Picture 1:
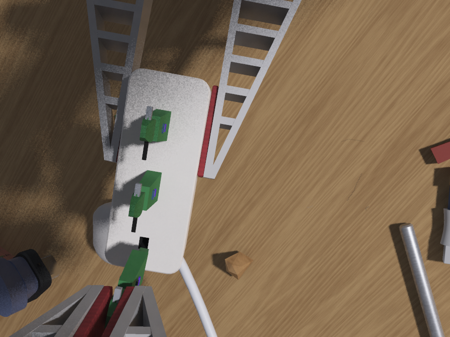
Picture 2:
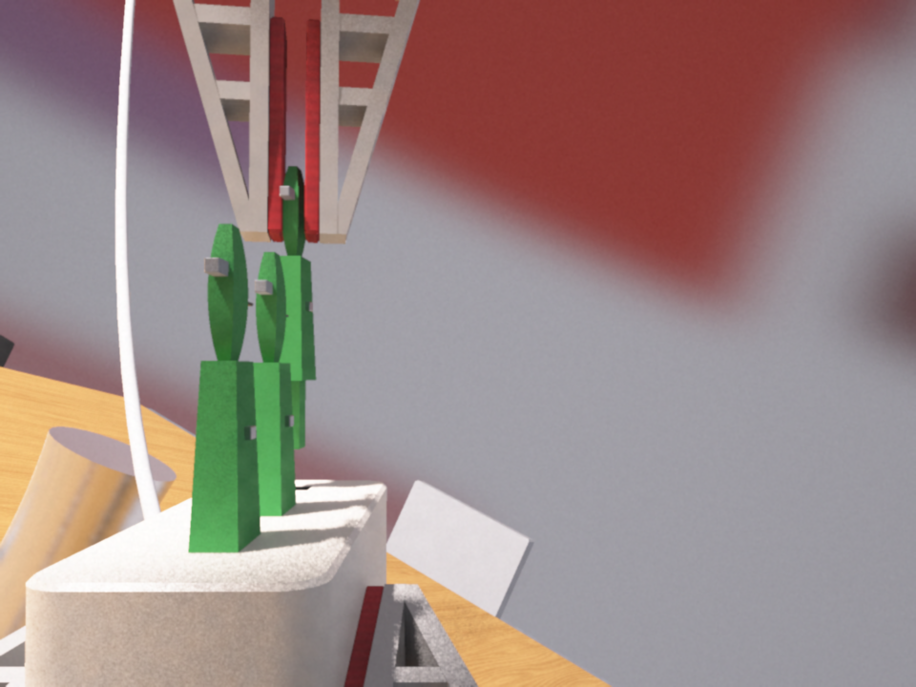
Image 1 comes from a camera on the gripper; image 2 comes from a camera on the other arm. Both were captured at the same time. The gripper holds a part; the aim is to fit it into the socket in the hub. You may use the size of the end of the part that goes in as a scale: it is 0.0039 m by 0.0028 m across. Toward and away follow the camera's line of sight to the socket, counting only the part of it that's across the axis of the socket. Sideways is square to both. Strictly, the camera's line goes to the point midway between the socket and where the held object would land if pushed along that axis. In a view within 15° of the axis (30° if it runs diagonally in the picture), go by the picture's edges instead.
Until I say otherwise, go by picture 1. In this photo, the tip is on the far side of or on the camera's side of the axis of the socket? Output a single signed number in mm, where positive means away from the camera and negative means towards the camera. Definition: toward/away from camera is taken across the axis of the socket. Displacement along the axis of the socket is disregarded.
1
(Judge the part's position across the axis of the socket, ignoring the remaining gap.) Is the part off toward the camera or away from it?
away
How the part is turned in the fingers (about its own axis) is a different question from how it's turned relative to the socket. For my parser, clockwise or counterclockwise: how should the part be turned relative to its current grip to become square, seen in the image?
counterclockwise
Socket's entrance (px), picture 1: (143, 243)
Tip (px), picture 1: (143, 253)
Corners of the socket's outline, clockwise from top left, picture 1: (139, 236), (149, 237), (147, 250), (138, 248)
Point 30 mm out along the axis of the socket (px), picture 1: (122, 281)
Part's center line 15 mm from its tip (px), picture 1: (134, 272)
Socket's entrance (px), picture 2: (299, 488)
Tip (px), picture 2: (293, 448)
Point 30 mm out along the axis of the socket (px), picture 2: (300, 287)
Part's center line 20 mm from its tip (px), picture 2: (294, 315)
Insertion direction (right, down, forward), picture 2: [0.00, 1.00, -0.03]
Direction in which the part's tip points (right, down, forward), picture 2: [0.00, 1.00, -0.03]
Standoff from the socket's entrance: 6 mm
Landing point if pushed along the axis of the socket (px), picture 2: (292, 487)
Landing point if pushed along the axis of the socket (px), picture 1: (146, 247)
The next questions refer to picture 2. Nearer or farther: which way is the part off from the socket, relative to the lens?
Farther
